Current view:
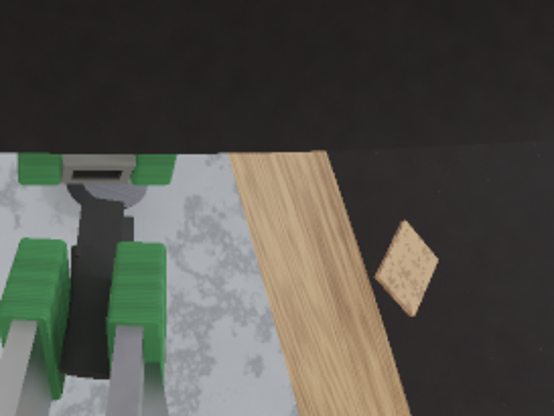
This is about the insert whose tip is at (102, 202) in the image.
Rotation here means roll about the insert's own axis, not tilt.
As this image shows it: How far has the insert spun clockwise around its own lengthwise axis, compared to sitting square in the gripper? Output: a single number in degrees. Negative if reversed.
+11.8
